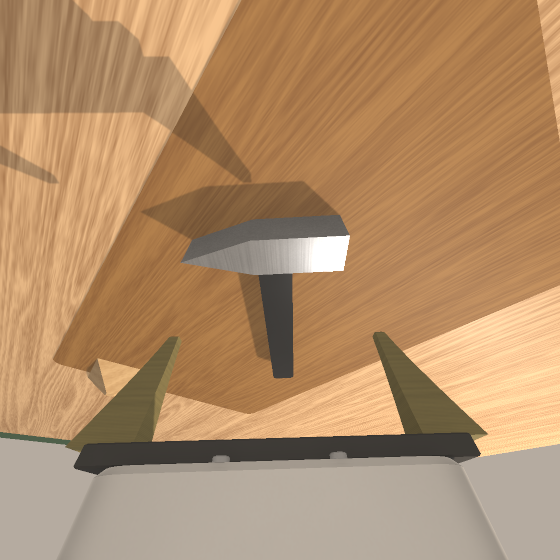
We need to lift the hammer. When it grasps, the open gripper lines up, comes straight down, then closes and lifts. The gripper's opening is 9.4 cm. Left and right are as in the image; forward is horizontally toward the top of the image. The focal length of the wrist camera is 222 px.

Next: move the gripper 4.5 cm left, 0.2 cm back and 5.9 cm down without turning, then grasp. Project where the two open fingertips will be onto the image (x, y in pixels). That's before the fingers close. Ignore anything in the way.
[141, 267] and [279, 264]

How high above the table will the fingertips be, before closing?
0.5 cm

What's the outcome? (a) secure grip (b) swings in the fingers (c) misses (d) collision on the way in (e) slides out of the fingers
d
